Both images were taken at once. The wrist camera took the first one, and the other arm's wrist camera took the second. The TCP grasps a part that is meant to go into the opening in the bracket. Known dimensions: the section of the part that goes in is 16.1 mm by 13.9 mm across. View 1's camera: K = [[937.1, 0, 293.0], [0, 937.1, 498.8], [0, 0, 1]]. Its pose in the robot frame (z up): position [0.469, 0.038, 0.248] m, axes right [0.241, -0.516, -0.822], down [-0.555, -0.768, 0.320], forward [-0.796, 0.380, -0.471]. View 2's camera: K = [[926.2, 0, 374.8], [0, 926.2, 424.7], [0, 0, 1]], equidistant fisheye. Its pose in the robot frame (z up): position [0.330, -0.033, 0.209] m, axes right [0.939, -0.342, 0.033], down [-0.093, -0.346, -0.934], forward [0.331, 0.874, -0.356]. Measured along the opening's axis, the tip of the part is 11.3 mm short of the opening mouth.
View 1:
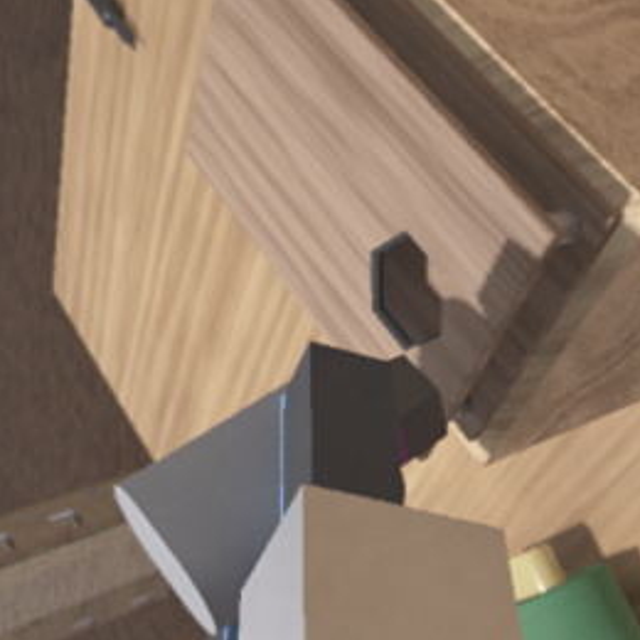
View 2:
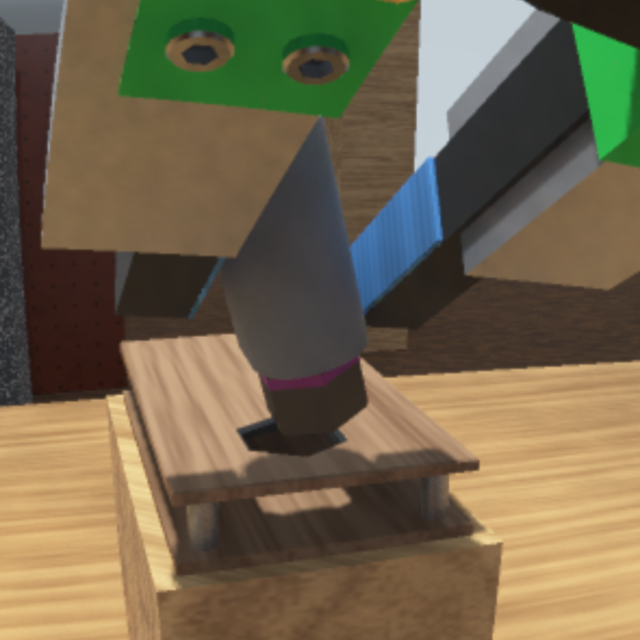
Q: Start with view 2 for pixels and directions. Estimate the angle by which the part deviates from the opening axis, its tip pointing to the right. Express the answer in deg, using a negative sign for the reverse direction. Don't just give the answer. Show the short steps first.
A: Tip at [318, 410]
30 mm back along its center line: [273, 226]
If it were straight, that would be at [321, 213]
The difference has a component of 47.3 px to the left
At about 7.09 px/mm, that's 47.3 / 7.09 = 6.7 mm
Its rear end leans asin(6.7 / 30) = 13° that way, so its tip points to the right
Answer: 13

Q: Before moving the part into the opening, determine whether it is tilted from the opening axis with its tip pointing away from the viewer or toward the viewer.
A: Away

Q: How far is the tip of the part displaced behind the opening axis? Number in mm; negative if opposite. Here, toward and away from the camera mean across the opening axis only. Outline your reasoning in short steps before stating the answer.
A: View 2: tip at [318, 410], opening at [291, 434]
View 1: tip at [415, 397], opening at [405, 292]
Let g be the gap along the axis, d the offset away from view 2's camera, and s the offset to the right in view 2
s ≈ 4.4 mm
In view 2 it looks 3.8 mm out along the axis: 0.93 g + 0.37 d - 0.01 s = 3.8
In view 1 it looks 15.4 mm across the axis (down is positive): -0.93 d - 0.36 s = 15.4
Solving: g = 11.4 mm, d = -18.3 mm
Answer: -18.3

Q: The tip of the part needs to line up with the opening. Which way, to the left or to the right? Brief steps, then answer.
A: Tip at [318, 410], opening at [291, 434]
Gap along the axis ≈ 11.3 mm
Pushed straight in, it lands at [317, 477]
Its miss has a component of 26.3 px to the right
Scale that way ≈ 6.02 px/mm
Offset = 26.3 / 6.02 = 4.4 mm
Answer: Left
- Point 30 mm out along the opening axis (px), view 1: [250, 336]
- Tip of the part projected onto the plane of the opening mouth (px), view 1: [470, 377]
